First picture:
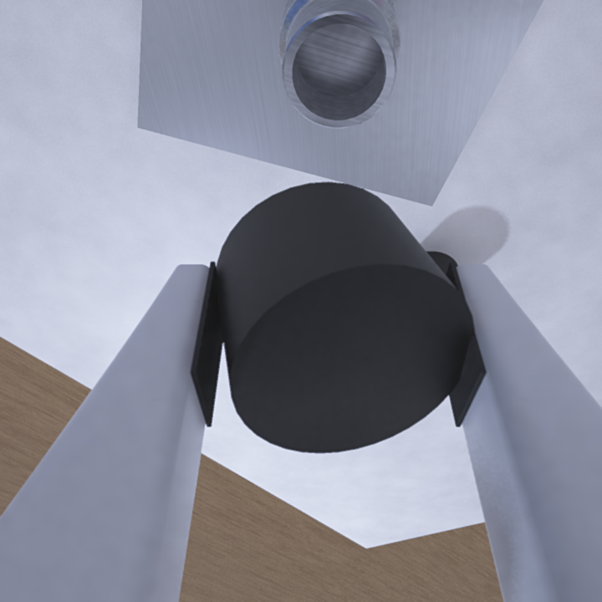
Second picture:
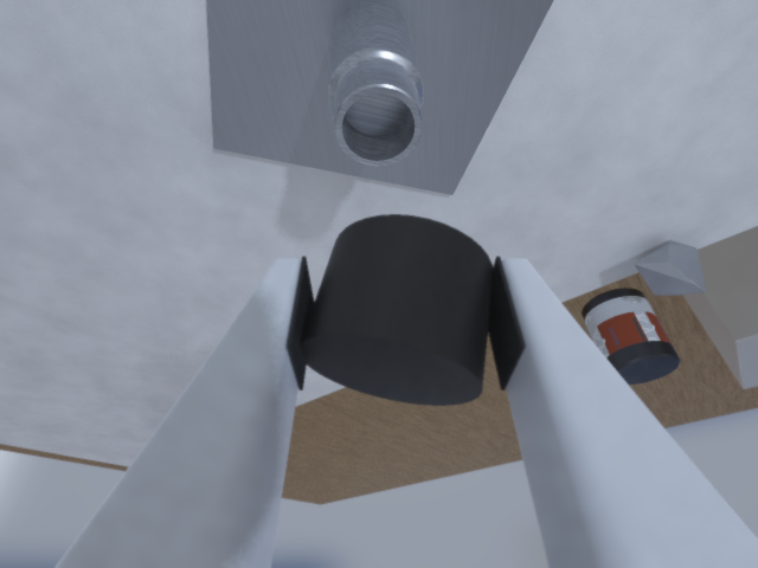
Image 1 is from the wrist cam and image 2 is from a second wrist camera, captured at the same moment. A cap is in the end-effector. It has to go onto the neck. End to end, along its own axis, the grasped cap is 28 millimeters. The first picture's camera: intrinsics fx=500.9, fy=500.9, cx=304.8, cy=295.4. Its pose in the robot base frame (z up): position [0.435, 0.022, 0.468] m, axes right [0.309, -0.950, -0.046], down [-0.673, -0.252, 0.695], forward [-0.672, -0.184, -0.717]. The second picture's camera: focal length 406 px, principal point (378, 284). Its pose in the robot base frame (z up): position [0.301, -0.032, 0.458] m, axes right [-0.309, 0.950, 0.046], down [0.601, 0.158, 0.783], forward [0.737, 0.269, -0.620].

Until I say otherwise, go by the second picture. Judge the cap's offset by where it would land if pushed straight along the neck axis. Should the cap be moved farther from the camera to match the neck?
Yes

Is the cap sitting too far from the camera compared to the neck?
No

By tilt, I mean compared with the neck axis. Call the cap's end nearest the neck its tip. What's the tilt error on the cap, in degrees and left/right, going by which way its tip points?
16° right

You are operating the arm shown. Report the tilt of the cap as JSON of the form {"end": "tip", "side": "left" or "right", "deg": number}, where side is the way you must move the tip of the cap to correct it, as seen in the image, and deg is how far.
{"end": "tip", "side": "left", "deg": 16}

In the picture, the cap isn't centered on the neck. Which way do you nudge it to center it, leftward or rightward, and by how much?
Leftward, 6 mm

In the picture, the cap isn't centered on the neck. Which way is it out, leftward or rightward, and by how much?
Rightward, 6 mm

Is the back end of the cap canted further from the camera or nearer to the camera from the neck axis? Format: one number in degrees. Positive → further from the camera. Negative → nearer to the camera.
6
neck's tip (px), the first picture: (338, 75)
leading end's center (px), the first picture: (314, 274)
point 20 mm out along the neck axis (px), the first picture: (339, 102)
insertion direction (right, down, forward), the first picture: [0.05, -0.70, 0.72]
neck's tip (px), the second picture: (378, 129)
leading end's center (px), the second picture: (411, 267)
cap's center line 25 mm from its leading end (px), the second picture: (390, 360)
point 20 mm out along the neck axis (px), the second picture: (381, 159)
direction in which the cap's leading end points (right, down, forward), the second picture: [0.22, -0.84, 0.49]
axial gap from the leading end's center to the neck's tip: 80 mm
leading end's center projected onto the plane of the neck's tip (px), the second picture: (390, 104)
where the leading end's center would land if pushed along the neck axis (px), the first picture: (322, 106)
